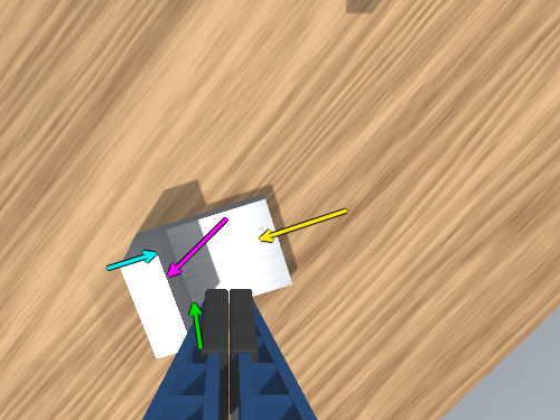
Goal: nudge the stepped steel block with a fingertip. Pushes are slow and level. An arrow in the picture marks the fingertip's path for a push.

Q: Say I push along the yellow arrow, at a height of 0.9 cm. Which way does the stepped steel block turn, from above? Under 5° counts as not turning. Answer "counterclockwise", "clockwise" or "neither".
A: neither
